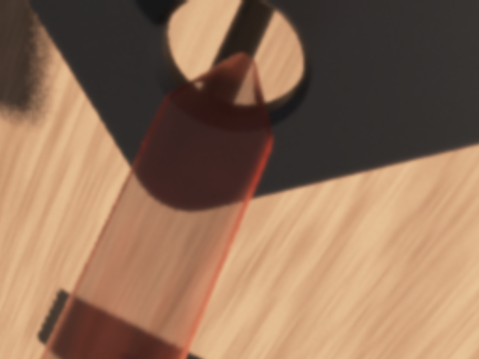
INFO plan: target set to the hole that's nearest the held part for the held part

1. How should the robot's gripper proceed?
Move the held part 2 mm left. Then guide it straight in.
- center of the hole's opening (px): (228, 63)
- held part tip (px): (243, 65)
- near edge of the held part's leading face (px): (248, 54)
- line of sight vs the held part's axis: 39 degrees
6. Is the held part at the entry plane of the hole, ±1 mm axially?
yes
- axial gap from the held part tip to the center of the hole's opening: 0 mm
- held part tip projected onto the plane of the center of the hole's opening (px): (243, 64)
